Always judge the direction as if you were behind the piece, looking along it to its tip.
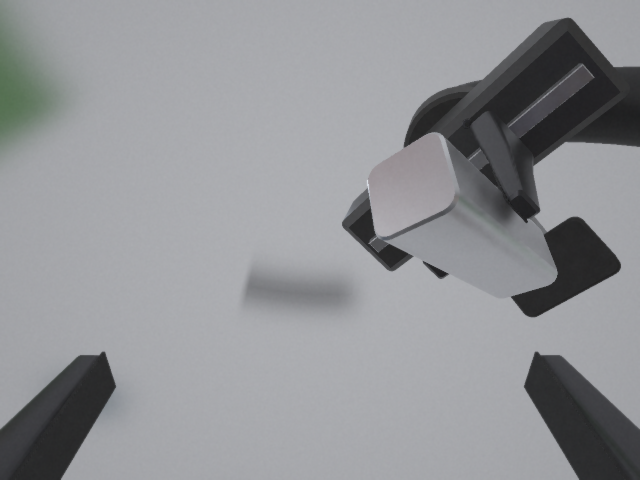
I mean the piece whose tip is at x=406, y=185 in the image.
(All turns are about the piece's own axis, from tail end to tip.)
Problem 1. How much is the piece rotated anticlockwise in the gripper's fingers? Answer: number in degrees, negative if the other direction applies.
+14
